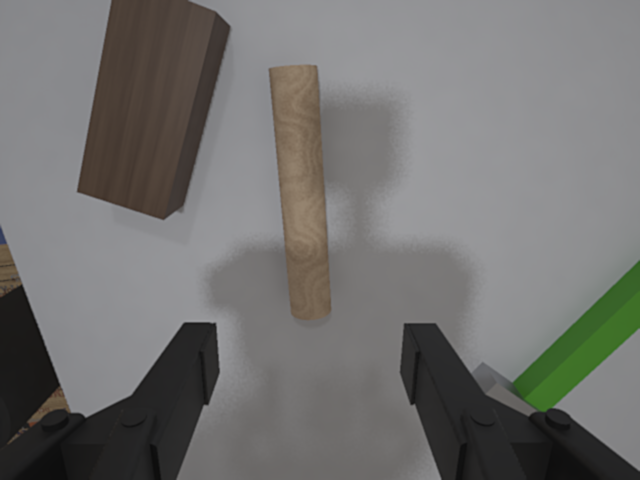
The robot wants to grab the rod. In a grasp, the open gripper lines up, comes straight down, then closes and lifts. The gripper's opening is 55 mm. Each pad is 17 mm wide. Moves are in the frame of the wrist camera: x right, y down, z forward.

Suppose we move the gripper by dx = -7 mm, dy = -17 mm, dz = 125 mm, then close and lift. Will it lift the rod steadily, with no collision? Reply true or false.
true

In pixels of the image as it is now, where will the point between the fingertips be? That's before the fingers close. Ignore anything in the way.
[304, 265]

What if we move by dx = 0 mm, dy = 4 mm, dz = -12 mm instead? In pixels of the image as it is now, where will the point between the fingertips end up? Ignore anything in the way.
[309, 374]

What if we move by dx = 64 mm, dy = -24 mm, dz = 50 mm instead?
[463, 260]

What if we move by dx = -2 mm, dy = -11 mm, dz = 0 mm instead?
[302, 311]
